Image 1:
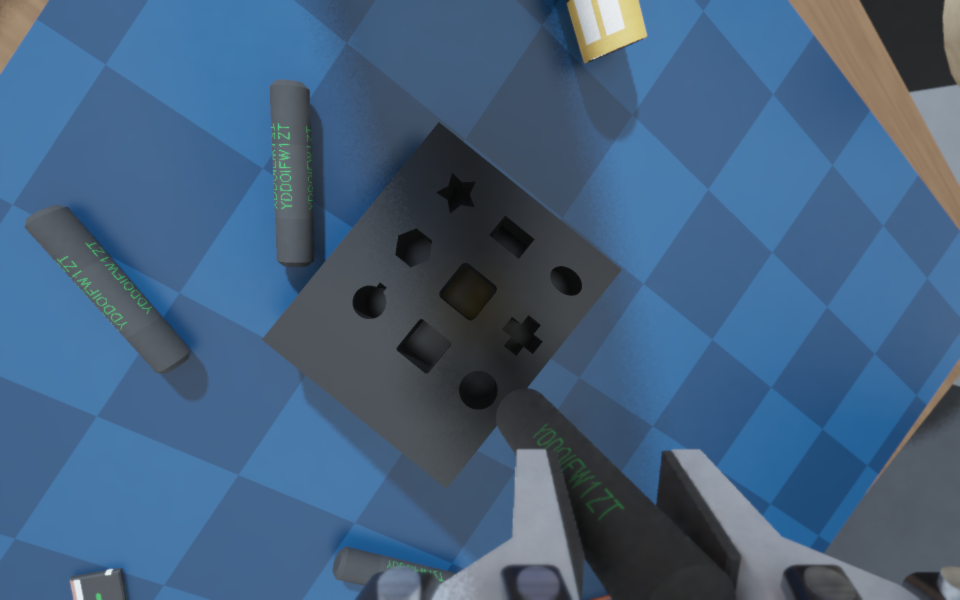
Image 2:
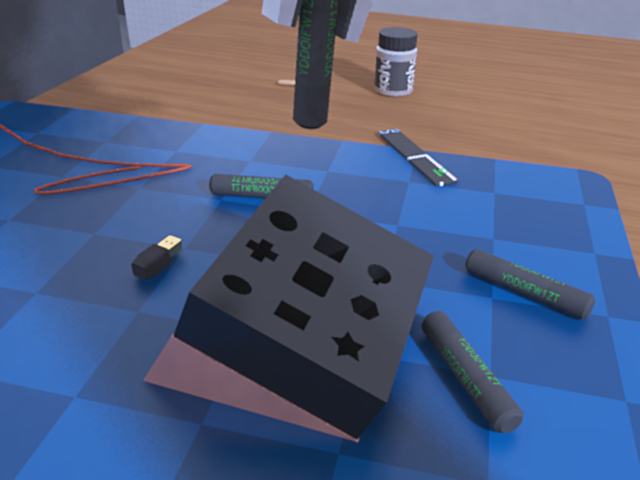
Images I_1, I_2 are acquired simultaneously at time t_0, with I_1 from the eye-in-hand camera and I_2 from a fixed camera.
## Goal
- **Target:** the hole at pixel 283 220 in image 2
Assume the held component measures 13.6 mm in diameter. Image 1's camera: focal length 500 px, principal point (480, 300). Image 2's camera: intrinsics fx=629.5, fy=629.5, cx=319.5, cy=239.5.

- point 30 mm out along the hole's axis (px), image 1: (479, 407)
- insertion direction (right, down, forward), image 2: [-0.36, 0.70, 0.61]
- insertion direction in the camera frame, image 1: [-0.01, 0.01, 1.00]

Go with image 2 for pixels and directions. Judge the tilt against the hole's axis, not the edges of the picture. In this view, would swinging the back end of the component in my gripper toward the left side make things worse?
Yes

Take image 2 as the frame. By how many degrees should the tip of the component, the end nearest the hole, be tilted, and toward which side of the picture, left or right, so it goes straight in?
17° to the left
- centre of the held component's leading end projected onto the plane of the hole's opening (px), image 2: (265, 225)
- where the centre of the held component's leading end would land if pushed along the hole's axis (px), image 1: (506, 379)

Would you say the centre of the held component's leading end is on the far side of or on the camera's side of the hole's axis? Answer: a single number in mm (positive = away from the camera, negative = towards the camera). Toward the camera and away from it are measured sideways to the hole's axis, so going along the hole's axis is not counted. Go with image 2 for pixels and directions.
-8.4

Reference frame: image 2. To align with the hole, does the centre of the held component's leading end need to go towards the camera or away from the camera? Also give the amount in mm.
away, 8.4 mm
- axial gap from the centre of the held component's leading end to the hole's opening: 55.4 mm
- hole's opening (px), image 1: (478, 390)
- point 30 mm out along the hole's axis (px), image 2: (306, 170)

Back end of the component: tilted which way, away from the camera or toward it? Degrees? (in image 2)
Away from the camera, 2°

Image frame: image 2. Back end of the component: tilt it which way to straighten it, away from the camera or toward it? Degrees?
Toward the camera, 2°
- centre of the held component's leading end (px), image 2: (309, 124)
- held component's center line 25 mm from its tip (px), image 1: (561, 461)
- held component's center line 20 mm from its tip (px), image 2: (313, 74)
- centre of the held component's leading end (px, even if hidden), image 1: (520, 411)

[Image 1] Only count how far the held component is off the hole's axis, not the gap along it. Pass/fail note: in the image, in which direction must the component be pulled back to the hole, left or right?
Left

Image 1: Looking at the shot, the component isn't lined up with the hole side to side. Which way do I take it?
Left
